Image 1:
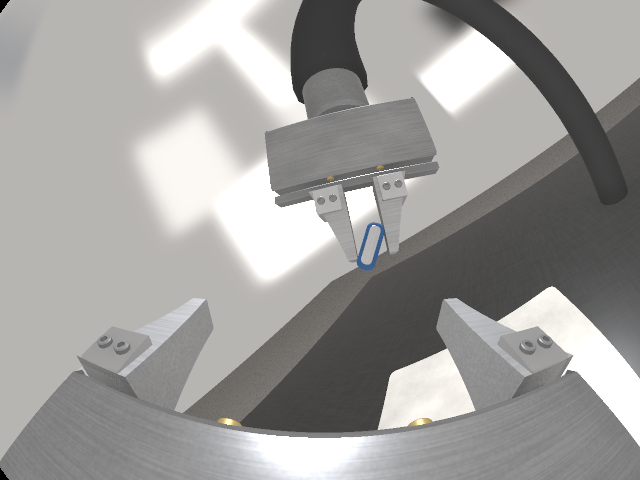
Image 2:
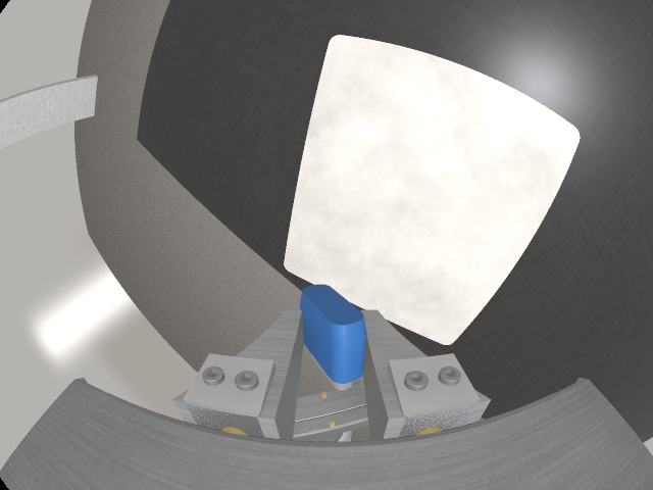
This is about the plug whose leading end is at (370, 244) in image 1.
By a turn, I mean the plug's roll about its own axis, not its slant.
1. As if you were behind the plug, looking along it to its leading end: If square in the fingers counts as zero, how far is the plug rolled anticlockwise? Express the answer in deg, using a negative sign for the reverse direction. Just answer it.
+28
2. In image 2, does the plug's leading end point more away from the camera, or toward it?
Away
